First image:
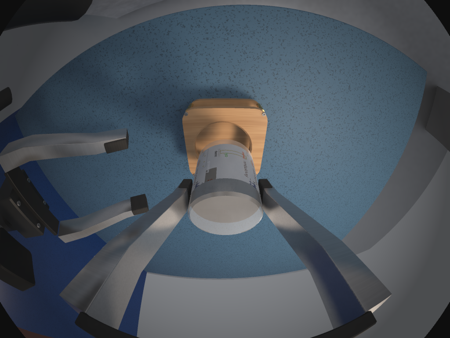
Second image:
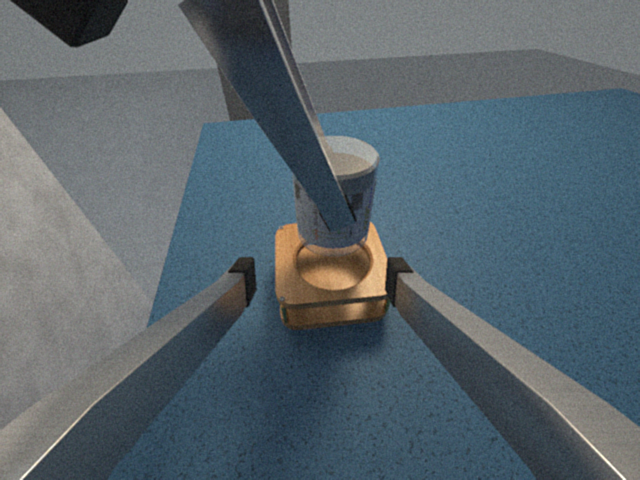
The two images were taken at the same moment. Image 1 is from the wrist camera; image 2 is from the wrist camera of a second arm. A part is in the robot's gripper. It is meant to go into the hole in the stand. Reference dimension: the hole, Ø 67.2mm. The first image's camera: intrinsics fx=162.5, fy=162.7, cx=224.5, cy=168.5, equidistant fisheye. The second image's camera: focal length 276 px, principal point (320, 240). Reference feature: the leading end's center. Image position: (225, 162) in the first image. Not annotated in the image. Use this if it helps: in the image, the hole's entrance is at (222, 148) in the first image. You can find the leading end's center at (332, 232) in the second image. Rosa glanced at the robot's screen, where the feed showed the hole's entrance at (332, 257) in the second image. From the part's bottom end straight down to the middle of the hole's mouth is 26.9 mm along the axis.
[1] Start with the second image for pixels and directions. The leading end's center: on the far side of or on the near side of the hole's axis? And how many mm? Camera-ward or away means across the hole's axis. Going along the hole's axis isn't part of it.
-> far side, 3.3 mm
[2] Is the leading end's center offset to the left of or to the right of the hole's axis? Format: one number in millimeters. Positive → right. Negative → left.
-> -0.8
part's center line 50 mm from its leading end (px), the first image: (225, 198)
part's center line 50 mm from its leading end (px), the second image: (334, 180)
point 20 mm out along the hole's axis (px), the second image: (333, 241)
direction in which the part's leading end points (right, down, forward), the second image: [0.01, 0.72, 0.70]
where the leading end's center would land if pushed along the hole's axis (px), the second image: (332, 254)
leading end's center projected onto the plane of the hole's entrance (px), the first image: (225, 148)
